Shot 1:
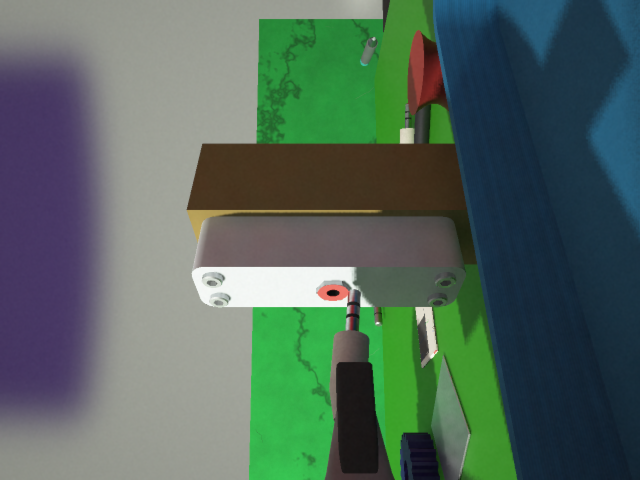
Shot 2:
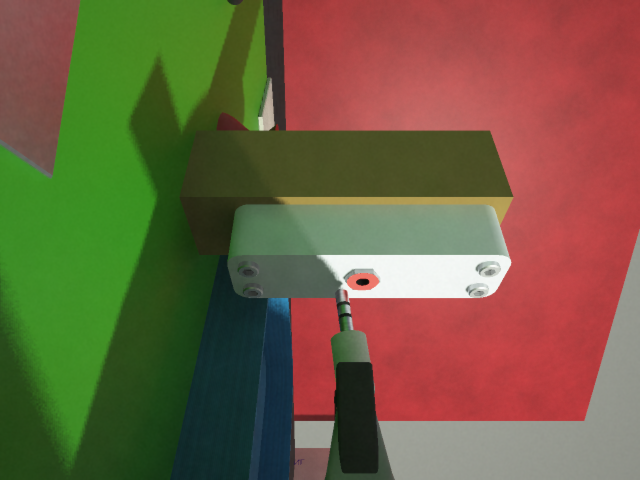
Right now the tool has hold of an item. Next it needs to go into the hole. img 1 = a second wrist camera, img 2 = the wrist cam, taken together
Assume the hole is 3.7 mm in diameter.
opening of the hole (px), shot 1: (333,292)
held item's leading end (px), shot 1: (354,291)
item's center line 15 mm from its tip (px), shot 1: (351,342)
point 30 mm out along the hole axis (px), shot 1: (335,401)
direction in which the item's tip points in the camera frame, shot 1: [0.10, -0.78, 0.62]
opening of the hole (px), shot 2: (362,281)
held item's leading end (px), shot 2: (341,291)
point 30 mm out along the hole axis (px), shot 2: (370,392)
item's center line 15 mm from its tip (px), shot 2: (348,342)
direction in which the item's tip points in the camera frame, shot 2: [-0.10, -0.79, 0.61]
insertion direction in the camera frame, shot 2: [0.00, -0.79, 0.62]
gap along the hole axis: 1.2 mm
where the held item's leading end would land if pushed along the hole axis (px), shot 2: (341,287)
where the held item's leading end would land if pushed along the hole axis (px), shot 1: (354,287)

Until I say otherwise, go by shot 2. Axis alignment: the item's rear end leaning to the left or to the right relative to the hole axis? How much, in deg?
6° right

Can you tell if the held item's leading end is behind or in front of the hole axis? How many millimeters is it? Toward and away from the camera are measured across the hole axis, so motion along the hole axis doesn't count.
2.2 mm behind

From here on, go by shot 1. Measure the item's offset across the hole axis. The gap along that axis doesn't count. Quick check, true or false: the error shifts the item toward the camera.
True

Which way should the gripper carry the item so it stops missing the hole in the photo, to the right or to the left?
It should carry it to the left.

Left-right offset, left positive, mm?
-5.9 mm
